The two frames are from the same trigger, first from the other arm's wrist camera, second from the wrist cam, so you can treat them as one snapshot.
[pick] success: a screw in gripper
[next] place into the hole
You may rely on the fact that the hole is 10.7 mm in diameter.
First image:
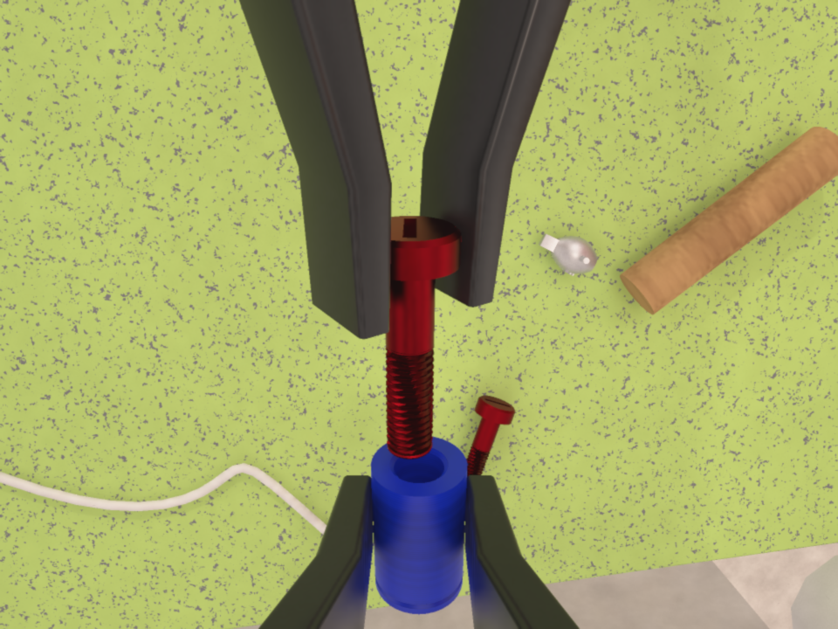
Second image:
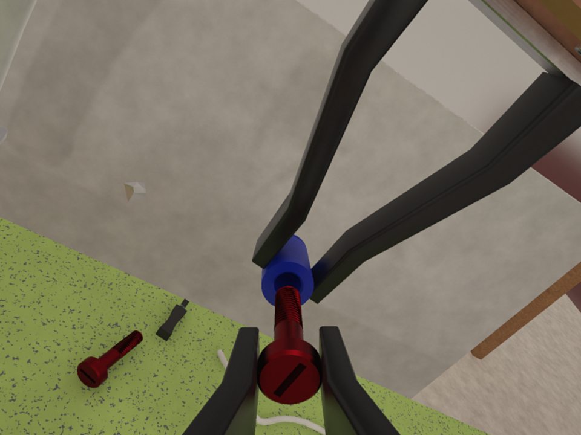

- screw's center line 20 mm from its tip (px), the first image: [409, 363]
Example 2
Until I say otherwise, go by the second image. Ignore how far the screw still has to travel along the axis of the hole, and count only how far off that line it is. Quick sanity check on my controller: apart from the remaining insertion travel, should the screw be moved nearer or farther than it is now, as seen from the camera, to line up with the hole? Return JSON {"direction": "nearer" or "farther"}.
{"direction": "nearer"}
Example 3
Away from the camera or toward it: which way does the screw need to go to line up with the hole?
toward
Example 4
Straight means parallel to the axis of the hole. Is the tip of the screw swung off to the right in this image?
Yes.
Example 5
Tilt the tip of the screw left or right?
Left
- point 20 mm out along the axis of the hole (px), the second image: [289, 311]
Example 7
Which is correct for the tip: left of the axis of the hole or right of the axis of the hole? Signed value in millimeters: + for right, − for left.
0
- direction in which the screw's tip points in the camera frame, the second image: [-0.02, -0.33, 0.95]
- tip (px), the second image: [287, 296]
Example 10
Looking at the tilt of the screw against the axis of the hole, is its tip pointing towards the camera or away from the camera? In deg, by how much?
1 degree towards
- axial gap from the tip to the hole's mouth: 2 mm
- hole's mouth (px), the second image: [287, 285]
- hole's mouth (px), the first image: [418, 463]
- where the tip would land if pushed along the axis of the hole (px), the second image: [287, 293]
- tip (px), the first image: [409, 446]
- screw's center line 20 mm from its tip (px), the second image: [288, 325]
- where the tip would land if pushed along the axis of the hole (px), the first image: [409, 455]
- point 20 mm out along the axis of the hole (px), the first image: [418, 382]
